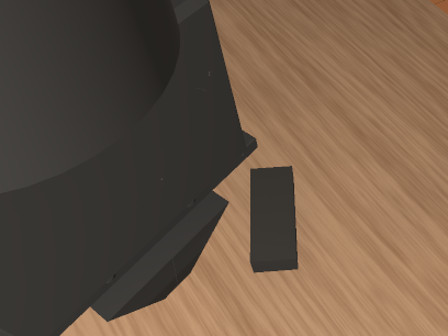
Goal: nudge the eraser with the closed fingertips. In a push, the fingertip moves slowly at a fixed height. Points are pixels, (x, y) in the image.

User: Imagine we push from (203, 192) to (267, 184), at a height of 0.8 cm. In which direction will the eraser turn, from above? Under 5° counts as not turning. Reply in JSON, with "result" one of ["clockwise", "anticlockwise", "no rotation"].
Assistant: {"result": "clockwise"}
